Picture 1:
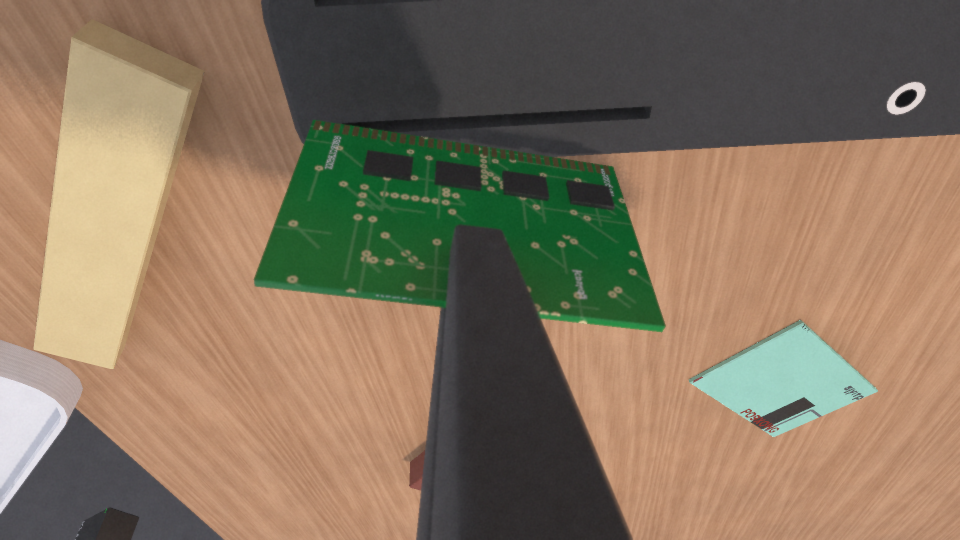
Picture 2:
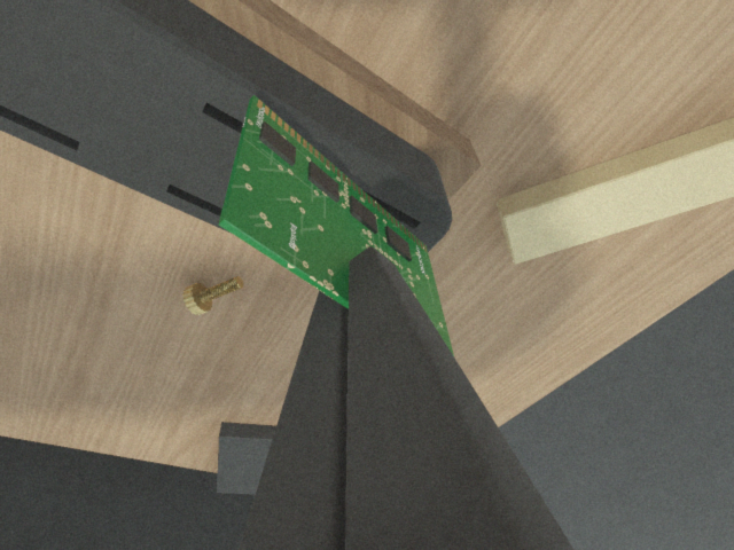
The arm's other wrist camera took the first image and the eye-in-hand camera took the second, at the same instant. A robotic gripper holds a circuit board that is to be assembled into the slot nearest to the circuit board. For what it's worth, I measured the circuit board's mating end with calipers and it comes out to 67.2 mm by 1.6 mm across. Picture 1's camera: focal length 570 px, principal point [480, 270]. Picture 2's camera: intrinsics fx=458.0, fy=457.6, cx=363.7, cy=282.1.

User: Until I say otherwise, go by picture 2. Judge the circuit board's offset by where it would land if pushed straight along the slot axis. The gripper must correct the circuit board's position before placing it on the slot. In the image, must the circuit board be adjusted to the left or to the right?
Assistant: To the left
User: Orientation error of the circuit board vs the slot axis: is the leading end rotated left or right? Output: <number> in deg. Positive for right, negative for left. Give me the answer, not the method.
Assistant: -1
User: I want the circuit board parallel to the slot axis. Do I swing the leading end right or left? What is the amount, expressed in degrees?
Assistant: Right, 1°
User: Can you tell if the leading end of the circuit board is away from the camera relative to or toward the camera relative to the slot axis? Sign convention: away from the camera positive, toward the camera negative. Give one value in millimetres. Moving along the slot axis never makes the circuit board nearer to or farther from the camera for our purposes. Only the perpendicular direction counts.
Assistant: +0.6
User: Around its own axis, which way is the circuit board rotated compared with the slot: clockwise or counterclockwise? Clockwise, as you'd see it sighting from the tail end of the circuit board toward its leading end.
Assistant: Clockwise
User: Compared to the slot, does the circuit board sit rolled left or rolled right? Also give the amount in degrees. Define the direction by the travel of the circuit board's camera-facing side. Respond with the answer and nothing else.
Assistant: Right, 13°
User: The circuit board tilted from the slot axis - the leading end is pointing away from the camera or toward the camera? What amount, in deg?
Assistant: Toward, 1°
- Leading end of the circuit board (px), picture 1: [468, 146]
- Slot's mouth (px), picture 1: [497, 120]
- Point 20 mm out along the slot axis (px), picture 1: [504, 172]
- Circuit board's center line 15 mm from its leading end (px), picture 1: [468, 186]
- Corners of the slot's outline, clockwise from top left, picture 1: [341, 123], [651, 106], [649, 118], [344, 135]
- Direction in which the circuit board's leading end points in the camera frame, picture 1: [-0.02, -0.70, 0.72]
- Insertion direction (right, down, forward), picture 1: [-0.05, -0.70, 0.71]
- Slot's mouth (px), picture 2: [323, 173]
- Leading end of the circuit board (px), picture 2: [350, 182]
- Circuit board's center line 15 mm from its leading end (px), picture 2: [353, 215]
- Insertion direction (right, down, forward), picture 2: [-0.05, -0.70, 0.71]
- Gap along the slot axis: 4.1 mm
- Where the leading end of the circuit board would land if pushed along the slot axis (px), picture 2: [350, 175]
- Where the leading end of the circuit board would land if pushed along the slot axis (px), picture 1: [467, 136]
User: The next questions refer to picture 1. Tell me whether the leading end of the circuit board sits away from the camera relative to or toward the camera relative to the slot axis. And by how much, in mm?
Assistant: Away, 3.3 mm
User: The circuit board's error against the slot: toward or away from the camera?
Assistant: Away
